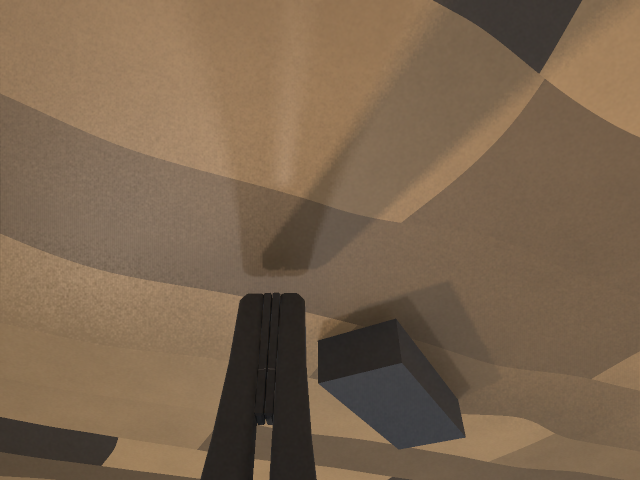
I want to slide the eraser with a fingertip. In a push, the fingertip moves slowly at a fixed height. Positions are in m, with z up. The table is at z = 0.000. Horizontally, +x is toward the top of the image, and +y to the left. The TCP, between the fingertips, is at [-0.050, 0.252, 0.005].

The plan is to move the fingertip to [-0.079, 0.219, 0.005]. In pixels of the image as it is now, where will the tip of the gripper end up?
[407, 361]

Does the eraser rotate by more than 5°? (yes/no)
yes
